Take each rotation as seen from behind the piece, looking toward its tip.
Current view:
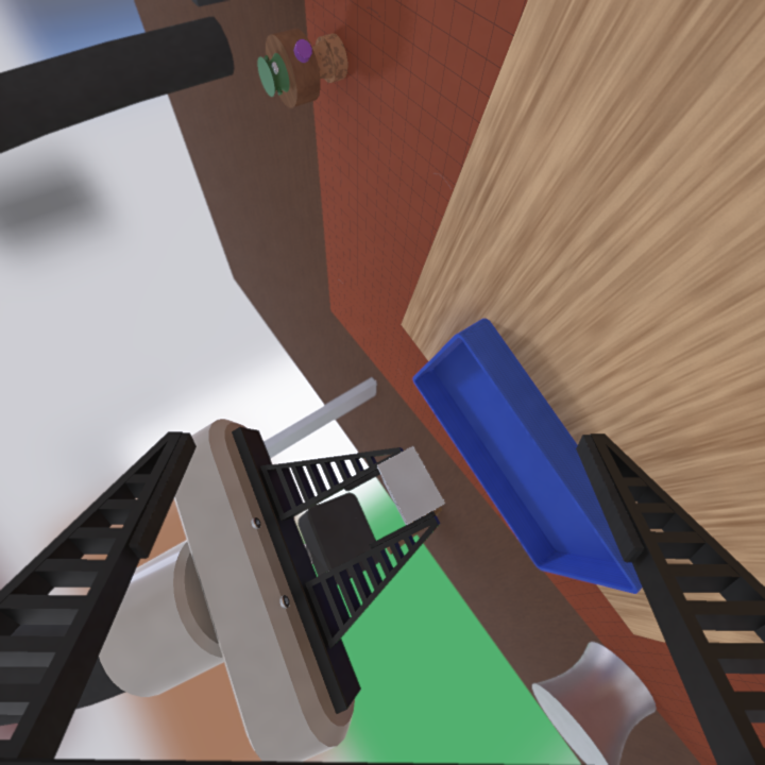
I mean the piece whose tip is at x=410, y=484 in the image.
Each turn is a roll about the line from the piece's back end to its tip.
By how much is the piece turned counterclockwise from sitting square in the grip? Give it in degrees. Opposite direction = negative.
-2
